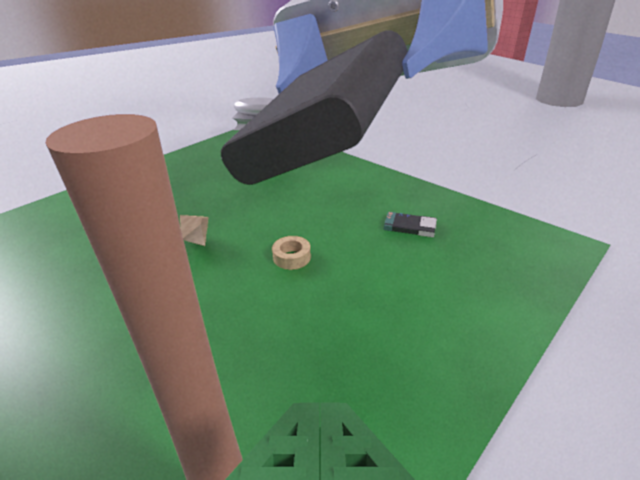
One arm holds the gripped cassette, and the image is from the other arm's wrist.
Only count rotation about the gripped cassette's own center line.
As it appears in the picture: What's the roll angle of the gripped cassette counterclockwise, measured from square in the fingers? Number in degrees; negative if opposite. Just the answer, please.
14
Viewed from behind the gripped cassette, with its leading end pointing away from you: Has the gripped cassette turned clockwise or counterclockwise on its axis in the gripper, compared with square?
clockwise
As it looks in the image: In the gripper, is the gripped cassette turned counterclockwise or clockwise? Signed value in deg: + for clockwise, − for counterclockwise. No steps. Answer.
-14
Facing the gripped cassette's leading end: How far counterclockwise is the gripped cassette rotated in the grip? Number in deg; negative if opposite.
14
